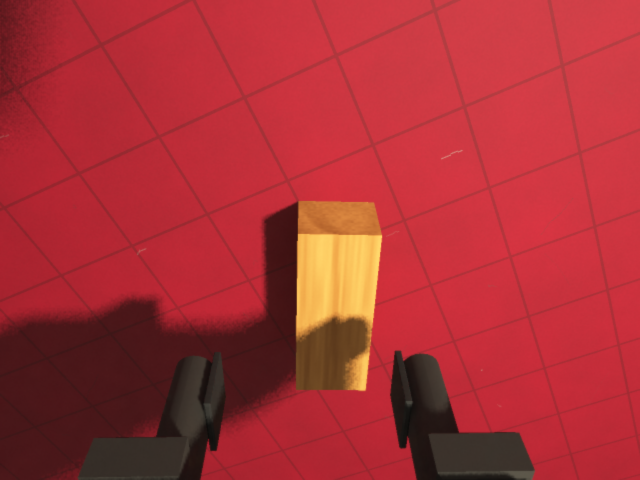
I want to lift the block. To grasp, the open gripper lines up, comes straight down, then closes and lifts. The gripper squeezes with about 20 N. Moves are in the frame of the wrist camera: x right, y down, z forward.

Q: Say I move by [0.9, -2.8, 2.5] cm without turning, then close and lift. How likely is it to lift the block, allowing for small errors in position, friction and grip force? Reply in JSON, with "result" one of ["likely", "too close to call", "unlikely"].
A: {"result": "likely"}
